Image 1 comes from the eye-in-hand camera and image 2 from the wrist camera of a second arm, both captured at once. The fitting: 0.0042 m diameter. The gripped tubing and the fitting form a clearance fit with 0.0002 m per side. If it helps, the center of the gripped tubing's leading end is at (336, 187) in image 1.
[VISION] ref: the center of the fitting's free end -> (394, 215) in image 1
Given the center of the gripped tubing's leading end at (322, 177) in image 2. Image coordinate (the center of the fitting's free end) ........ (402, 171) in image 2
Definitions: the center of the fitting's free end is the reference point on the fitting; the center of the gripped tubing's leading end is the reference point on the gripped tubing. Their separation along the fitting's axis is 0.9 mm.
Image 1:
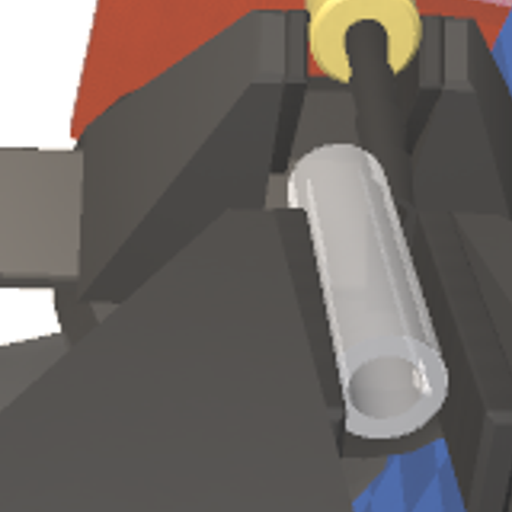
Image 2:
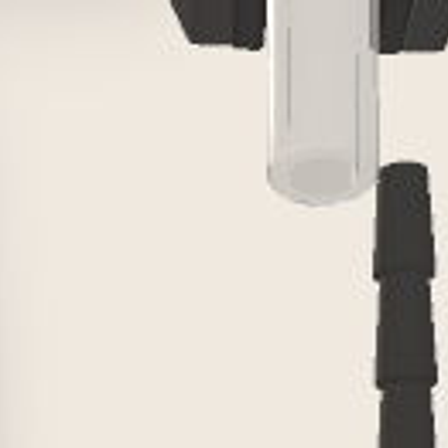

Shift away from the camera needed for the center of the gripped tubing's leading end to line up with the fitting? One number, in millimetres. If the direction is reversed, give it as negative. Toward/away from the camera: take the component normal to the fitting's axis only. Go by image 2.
-2

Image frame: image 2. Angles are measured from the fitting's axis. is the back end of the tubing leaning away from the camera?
yes

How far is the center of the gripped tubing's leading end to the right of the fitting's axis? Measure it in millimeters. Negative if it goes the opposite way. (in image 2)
-5

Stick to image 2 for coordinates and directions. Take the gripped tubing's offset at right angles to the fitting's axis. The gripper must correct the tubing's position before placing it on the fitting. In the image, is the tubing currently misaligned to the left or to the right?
To the left

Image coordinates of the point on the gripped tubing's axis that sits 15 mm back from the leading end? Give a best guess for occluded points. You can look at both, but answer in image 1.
(360, 284)

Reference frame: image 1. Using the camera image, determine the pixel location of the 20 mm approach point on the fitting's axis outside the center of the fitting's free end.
(421, 384)

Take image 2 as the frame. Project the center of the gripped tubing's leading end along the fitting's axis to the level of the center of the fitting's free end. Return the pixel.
(322, 190)

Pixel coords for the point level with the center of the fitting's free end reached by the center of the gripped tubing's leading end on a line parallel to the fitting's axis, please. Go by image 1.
(335, 181)

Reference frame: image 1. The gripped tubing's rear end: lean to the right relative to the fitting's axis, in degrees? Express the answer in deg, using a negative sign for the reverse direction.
4

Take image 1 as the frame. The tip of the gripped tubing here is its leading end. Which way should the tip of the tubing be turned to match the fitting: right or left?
Right
